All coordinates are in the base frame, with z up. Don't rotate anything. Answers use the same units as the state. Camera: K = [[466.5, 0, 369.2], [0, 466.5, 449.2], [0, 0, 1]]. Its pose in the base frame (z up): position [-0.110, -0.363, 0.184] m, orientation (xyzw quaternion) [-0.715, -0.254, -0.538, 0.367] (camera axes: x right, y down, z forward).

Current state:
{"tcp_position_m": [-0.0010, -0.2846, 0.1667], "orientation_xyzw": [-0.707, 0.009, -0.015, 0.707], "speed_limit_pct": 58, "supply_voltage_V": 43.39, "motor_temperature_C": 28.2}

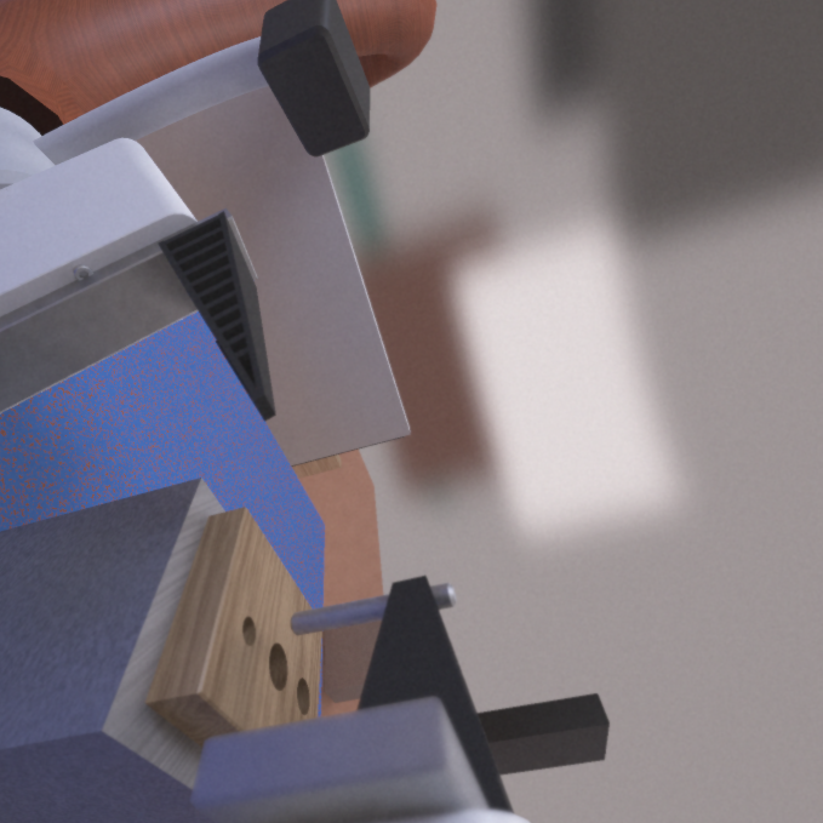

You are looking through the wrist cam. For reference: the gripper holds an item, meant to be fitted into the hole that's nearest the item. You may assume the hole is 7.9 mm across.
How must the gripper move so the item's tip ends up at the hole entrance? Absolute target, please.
[-0.0069, -0.2879, 0.1563]

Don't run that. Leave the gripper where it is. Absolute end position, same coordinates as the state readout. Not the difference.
[-0.0010, -0.2846, 0.1667]
